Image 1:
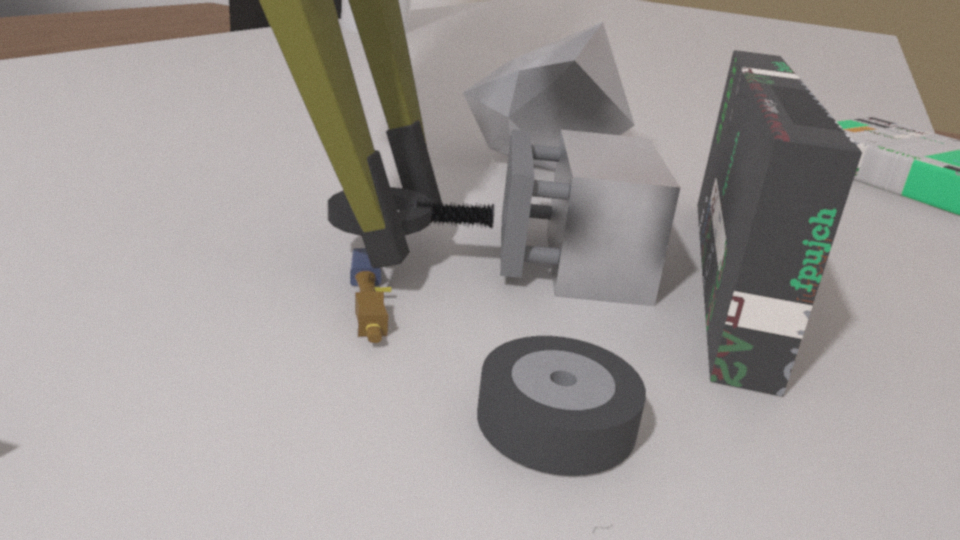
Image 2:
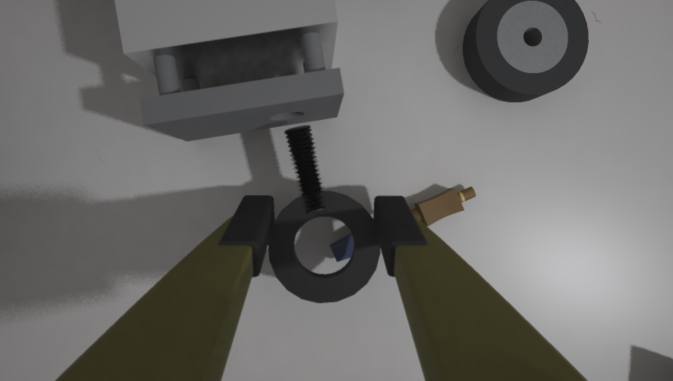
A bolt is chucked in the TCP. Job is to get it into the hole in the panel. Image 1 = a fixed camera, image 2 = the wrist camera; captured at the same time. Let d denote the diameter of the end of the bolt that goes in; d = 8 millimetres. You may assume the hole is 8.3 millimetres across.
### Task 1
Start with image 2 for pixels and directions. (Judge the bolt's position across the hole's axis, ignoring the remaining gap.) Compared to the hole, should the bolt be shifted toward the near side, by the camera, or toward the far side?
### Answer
Toward the near side, 1 mm.
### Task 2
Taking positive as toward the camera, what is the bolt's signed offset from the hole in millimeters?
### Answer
-1 mm
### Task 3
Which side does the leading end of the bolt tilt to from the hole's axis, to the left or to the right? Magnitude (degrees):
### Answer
3° left
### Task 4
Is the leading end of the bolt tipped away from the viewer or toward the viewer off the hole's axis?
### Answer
toward
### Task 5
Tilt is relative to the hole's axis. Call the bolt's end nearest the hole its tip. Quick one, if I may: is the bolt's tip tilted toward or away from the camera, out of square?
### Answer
Toward
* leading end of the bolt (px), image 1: (493, 216)
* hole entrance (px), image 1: (505, 210)
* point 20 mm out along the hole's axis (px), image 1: (440, 203)
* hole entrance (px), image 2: (286, 116)
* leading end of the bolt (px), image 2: (297, 128)
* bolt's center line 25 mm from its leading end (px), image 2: (317, 214)
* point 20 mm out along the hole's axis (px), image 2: (298, 186)
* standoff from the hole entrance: 4 mm
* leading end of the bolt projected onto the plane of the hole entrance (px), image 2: (295, 115)
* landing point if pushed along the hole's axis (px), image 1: (505, 217)
